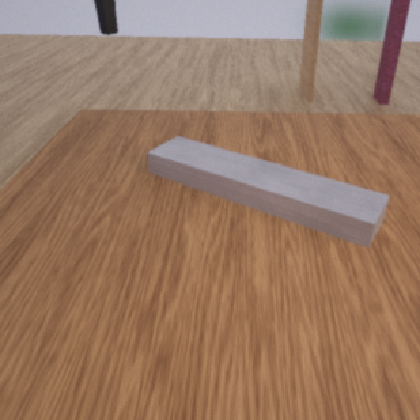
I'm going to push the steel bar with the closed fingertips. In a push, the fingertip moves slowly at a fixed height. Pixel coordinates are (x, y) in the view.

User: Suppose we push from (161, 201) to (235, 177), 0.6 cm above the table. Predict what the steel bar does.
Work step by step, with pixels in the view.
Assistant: In the view, it goes mostly right.
The center of mass is at (258, 183).
The push's line passes above the center of mass.
Pushing right, above the center of mass, turns it clockwise.
Answer: It slides, and turns clockwise by about 15° (seen from above).
